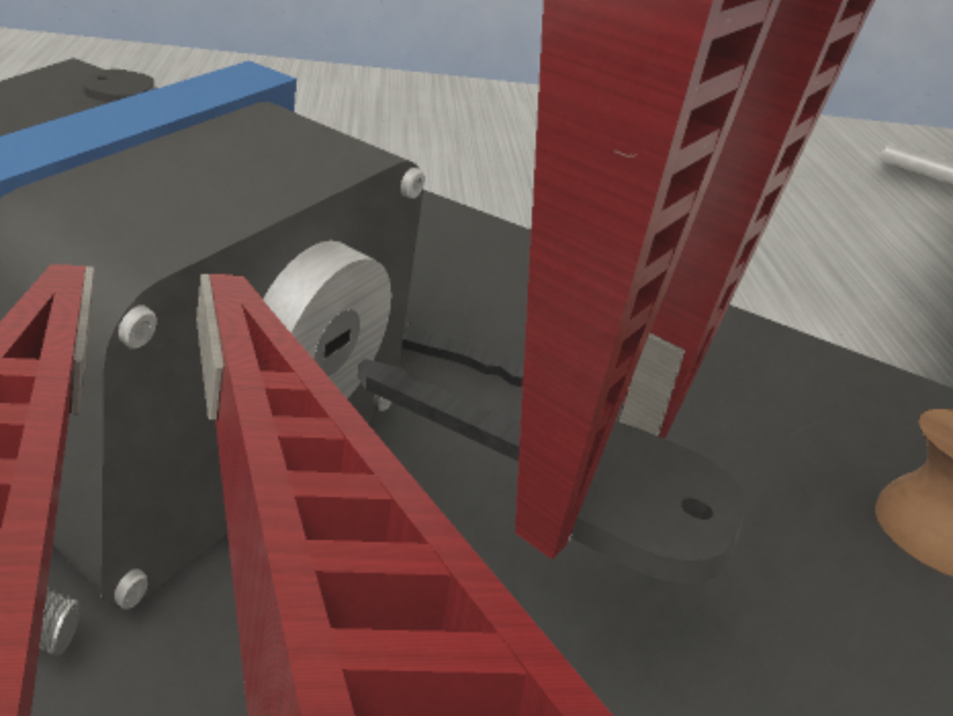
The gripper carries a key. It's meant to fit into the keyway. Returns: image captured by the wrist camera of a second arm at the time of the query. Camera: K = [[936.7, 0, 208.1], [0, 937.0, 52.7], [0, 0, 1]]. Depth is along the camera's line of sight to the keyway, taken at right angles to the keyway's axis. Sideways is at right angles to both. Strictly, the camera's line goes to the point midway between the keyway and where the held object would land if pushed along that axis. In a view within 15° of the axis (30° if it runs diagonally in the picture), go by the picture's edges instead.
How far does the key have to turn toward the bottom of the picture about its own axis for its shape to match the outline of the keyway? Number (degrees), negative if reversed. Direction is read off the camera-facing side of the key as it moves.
3
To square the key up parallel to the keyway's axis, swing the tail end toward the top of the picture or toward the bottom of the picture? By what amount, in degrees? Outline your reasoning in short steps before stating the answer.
Tip at (360, 367)
50 mm back along its center line: (673, 509)
If it were straight, that would be at (656, 550)
The difference has a component of 44.0 px toward the top of the picture
At about 7.47 px/mm, that's 44.0 / 7.47 = 5.9 mm
Its tail end leans asin(5.9 / 50) = 7° that way, so its tip points toward the bottom of the picture
Final answer: down, 7°
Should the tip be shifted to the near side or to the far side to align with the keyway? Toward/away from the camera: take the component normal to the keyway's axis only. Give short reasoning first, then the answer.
Tip at (360, 367), keyway at (337, 343)
Gap along the axis ≈ 4.3 mm
Pushed straight in, it lands at (340, 355)
Its miss has a component of 8.7 px to the far side
Scale that way ≈ 2.71 px/mm
Offset = 8.7 / 2.71 = 3.2 mm
Final answer: near side
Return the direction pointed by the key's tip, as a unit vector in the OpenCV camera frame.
[-0.76, -0.18, 0.62]
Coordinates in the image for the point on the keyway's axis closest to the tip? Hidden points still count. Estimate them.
(357, 355)
